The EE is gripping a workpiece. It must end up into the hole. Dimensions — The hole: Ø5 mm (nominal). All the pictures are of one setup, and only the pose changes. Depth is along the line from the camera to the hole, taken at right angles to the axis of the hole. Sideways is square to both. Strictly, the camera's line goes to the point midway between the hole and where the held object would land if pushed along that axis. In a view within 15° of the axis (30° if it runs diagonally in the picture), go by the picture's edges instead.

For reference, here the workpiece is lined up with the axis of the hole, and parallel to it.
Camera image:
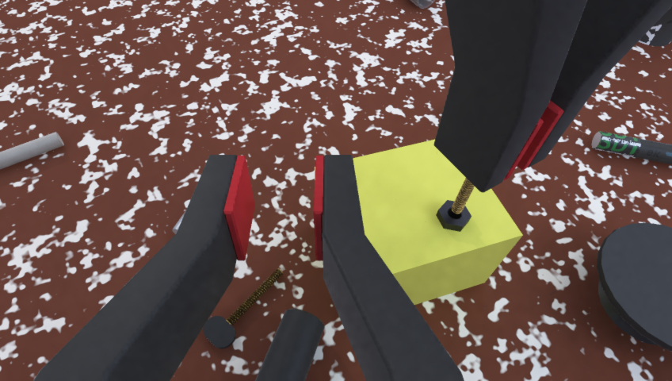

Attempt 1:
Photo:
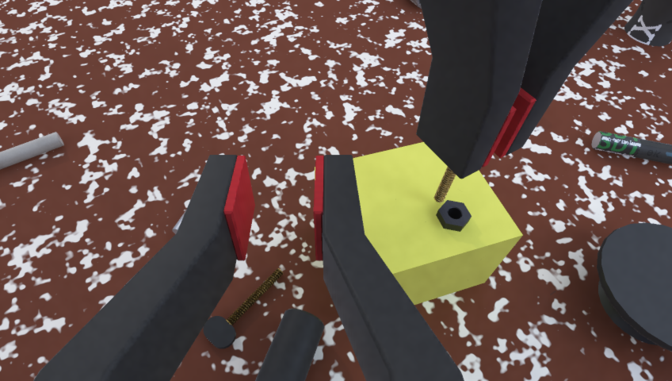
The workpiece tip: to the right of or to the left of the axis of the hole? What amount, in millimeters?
Left, 7.4 mm
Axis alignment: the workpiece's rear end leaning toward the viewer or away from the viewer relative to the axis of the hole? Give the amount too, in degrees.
Away, 1 degree
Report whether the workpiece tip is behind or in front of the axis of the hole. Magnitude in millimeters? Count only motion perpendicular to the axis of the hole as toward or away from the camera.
Behind, 3.0 mm
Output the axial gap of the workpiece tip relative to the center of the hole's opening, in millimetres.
0.2 mm

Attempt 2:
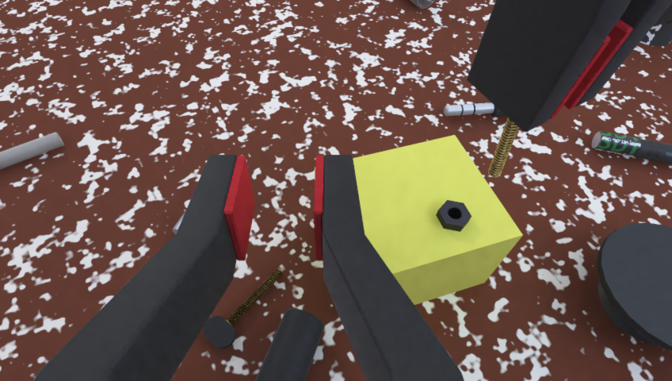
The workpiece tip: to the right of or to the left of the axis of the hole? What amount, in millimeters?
Right, 5.3 mm
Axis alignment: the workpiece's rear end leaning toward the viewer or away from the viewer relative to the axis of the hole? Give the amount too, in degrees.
Away, 2 degrees
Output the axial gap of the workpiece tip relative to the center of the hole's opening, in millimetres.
24.1 mm

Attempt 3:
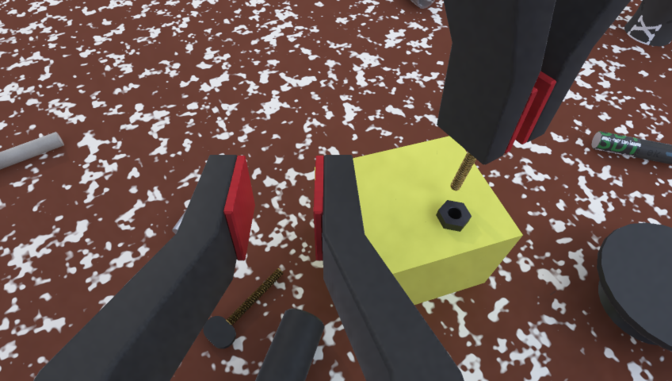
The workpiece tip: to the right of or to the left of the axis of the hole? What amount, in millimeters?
Left, 4.0 mm
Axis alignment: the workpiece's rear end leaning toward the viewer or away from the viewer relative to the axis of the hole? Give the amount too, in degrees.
Toward, 1 degree
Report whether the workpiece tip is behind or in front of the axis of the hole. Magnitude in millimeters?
Behind, 10.1 mm
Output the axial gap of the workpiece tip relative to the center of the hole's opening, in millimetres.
1.7 mm

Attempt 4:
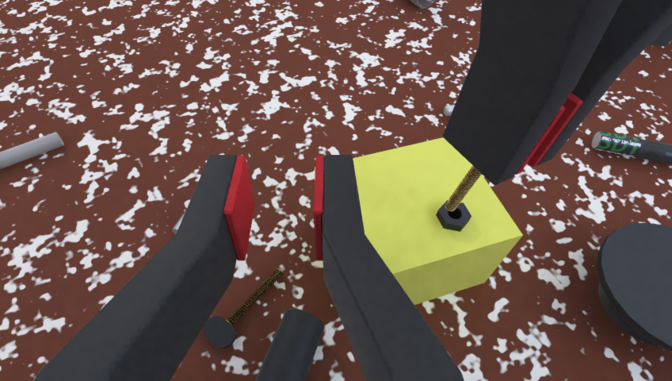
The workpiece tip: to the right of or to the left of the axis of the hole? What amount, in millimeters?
Left, 2.5 mm
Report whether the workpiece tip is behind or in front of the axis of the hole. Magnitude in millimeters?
In front, 3.2 mm
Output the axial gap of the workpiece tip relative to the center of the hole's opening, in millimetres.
6.1 mm

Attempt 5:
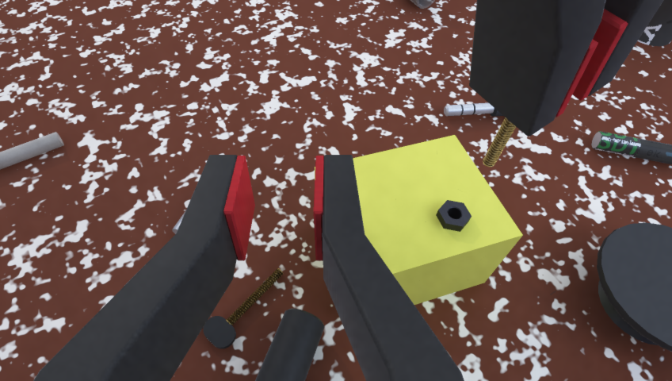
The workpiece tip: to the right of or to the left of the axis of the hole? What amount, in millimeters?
Right, 2.4 mm
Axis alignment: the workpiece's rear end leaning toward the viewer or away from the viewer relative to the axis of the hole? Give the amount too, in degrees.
Toward, 2 degrees
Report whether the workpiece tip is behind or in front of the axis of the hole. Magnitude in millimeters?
Behind, 4.0 mm
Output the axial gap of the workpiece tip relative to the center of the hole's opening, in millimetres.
26.3 mm

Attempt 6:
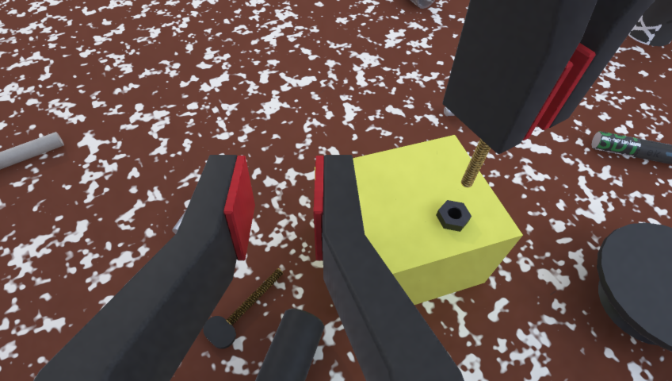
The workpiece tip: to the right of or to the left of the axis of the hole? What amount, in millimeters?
Left, 0.9 mm
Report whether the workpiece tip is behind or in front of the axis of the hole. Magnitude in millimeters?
In front, 1.3 mm
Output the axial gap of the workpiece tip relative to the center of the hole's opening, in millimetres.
18.9 mm

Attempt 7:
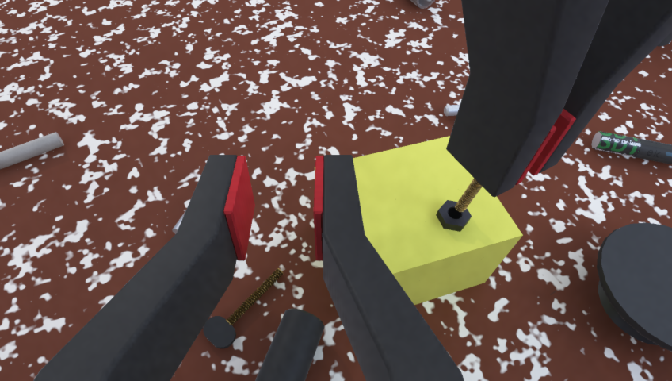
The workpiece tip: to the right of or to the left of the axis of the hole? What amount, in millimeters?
Right, 0.8 mm
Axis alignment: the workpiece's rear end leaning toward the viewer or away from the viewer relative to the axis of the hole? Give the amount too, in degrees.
Toward, 1 degree
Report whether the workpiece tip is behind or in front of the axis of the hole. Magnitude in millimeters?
Behind, 2.9 mm
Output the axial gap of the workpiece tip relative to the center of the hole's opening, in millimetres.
0.3 mm
